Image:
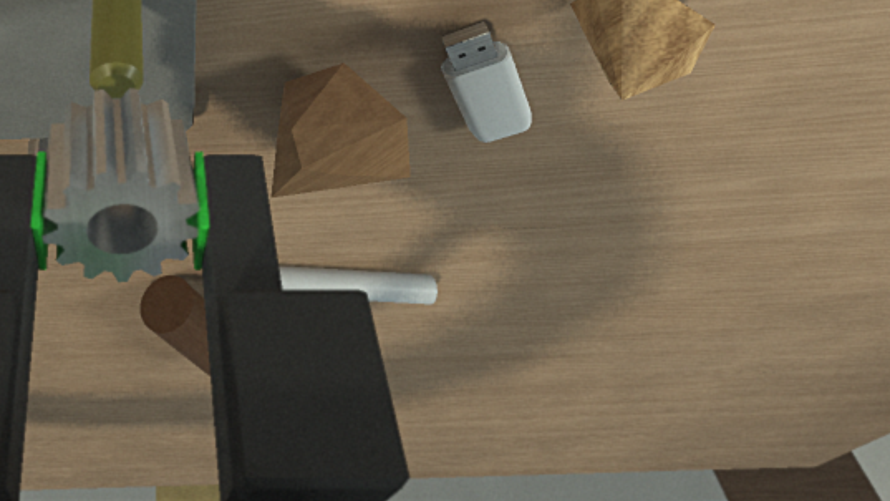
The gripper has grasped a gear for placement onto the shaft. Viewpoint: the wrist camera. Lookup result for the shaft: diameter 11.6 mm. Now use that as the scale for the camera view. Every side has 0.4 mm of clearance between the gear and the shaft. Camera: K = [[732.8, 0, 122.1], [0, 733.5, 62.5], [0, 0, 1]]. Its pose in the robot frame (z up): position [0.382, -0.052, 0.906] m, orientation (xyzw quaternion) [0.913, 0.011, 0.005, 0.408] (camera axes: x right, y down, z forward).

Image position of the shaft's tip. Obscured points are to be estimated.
(116, 87)

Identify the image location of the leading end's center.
(117, 144)

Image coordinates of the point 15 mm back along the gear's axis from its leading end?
(120, 199)

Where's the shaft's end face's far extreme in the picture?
(116, 98)

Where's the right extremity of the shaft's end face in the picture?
(135, 87)

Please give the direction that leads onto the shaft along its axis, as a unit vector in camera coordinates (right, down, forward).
[0.00, -0.75, 0.67]

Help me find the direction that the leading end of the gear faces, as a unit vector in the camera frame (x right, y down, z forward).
[-0.05, -0.57, 0.82]

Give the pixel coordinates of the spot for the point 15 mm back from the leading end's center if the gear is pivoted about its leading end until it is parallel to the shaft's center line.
(116, 211)

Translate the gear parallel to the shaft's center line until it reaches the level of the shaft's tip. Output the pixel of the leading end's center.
(117, 83)

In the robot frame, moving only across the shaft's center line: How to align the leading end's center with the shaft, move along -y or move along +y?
-y

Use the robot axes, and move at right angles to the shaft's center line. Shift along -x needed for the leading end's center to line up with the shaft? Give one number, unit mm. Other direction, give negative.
0

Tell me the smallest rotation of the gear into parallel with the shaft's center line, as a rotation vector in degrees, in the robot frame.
[14, -2, 0]

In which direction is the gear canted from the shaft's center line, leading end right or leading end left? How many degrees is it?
3 degrees left

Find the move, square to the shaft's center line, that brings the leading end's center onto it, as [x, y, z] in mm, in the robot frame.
[-0.2, -1.2, 0.0]

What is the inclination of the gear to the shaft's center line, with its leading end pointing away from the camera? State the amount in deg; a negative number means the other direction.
+14

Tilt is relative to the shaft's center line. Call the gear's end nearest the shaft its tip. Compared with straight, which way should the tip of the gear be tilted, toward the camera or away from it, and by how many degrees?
Toward the camera, 14°

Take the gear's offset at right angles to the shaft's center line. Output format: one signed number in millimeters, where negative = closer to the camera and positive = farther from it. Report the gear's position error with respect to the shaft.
-1

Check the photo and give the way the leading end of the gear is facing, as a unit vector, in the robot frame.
[-0.04, -0.24, -0.97]
